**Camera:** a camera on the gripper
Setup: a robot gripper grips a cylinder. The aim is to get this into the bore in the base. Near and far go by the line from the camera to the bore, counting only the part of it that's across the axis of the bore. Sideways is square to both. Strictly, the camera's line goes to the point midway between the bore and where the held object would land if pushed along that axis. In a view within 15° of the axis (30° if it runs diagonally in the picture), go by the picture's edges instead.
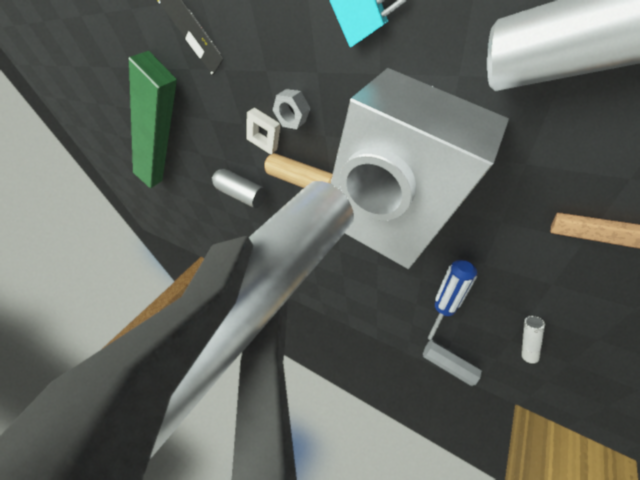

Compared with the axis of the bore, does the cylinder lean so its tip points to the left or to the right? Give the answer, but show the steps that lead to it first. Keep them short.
Tip at [330, 204]
30 mm back along its center line: [281, 254]
If it were straight, that would be at [287, 256]
The difference has a component of 5.7 px to the left
At about 2.95 px/mm, that's 5.7 / 2.95 = 1.9 mm
Its tail end leans asin(1.9 / 30) = 4° that way, so its tip points to the right
Answer: right
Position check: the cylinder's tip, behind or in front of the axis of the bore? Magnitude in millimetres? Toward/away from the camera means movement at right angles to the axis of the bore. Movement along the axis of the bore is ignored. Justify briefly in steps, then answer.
Tip at [330, 204], bore at [372, 190]
Gap along the axis ≈ 28.4 mm
Pushed straight in, it lands at [361, 167]
Its miss has a component of 11.4 px toward the viewer
Scale that way ≈ 1.7 px/mm
Offset = 11.4 / 1.7 = 6.7 mm
Answer: in front, 6.7 mm
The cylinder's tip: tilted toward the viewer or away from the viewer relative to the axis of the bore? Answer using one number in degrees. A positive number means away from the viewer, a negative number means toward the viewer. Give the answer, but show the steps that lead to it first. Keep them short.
If it were straight, the cylinder would be seen about 49° from end-on
It's seen about 52° from end-on
Its tail end leans 52 - 49 = 3° away from the viewer, so its tip points toward the viewer
Answer: -3
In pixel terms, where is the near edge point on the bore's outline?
[389, 171]
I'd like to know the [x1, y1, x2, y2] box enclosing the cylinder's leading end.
[310, 182, 352, 224]
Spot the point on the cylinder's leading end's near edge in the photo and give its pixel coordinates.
[340, 190]
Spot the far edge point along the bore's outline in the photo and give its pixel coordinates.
[359, 206]
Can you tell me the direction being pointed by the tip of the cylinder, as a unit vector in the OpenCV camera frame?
[0.58, -0.63, 0.51]
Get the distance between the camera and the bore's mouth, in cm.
13.8 cm
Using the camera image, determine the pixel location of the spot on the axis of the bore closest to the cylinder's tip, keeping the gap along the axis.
[344, 228]
